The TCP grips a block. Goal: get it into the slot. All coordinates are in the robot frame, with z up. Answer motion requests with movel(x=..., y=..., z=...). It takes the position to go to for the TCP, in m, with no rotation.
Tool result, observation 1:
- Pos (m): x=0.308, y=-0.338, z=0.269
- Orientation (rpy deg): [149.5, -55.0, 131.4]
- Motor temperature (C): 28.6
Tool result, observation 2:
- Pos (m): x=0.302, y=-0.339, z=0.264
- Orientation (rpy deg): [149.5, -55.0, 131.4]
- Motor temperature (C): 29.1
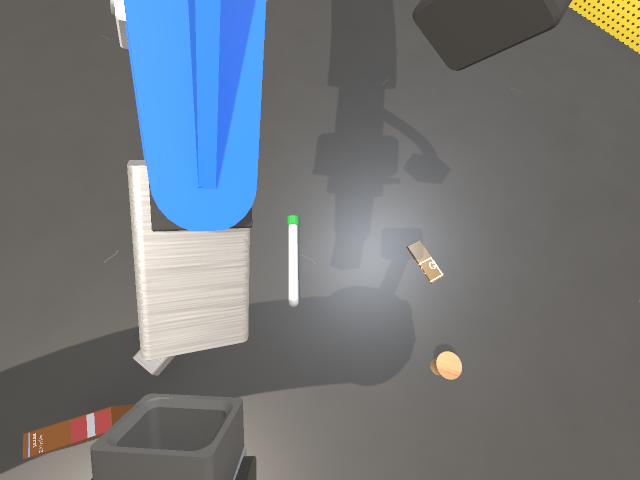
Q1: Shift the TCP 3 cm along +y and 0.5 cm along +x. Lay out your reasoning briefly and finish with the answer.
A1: Now at x=0.302, y=-0.339, z=0.264
Move by x=0.005, y=0.030, z=0.000
x: 0.302 + 0.005 = 0.307
y: -0.339 + 0.030 = -0.309
z: 0.264 + 0.000 = 0.264
Final answer: movel(x=0.307, y=-0.309, z=0.264)
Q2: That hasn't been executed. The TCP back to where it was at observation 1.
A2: movel(x=0.308, y=-0.338, z=0.269)
